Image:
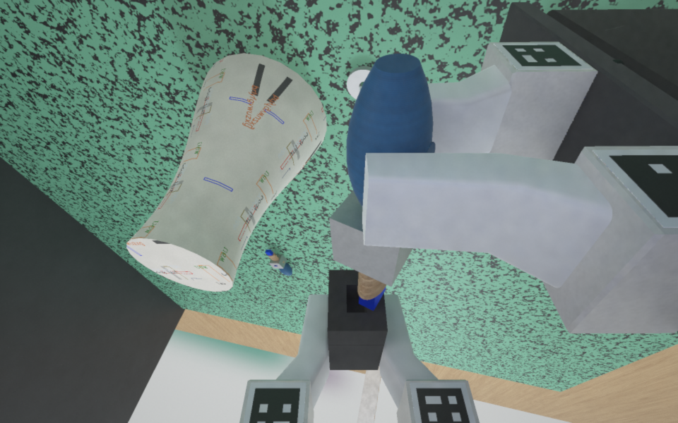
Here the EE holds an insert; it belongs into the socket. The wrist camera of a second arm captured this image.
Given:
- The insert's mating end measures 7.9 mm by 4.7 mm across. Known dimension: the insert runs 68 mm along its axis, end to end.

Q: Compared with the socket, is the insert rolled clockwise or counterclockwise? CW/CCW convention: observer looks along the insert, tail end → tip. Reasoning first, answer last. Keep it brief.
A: Across its tip, its midline runs from (365, 294) to (379, 301)
Matched to the socket, that would run from (364, 297) to (380, 297)
So it's rolled about 30° clockwise
Answer: clockwise

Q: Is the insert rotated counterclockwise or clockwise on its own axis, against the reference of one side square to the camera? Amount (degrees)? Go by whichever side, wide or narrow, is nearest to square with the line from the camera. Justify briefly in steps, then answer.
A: Across its tip, its midline runs from (365, 294) to (379, 301)
Square to the camera, that would run from (364, 296) to (380, 298)
So it's rolled about 21° clockwise
Answer: 21° clockwise

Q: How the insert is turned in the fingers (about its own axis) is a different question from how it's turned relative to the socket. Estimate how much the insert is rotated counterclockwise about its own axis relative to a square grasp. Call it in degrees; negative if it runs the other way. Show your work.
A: Across its tip, its midline runs from (365, 294) to (379, 301)
Square in the fingers, that would run from (364, 297) to (380, 297)
So it's rolled about 30° clockwise
Answer: -30

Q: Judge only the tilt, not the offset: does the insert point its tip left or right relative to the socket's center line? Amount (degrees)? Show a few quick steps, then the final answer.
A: Tip at (372, 297)
50 mm back along its center line: (387, 155)
If it were straight, that would be at (391, 166)
The difference has a component of 4.5 px left
At about 5.34 px/mm, that's 4.5 / 5.34 = 0.8 mm
Its tail end leans asin(0.8 / 50) = 1° that way, so its tip points right
Answer: 1° right

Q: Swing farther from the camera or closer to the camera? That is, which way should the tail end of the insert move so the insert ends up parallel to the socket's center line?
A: closer

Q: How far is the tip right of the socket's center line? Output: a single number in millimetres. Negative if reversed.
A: +4.6

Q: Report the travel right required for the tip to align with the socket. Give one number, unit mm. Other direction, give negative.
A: -4.6
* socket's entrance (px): (356, 298)
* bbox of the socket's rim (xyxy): [346, 284, 367, 312]
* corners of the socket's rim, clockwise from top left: (346, 284), (365, 284), (367, 312), (346, 312)
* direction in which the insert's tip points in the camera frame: [0.01, 0.72, 0.69]
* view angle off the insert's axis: 32°
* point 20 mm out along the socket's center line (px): (359, 259)
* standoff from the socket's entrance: 0.8 mm
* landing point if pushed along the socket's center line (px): (372, 298)
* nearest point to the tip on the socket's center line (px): (356, 297)
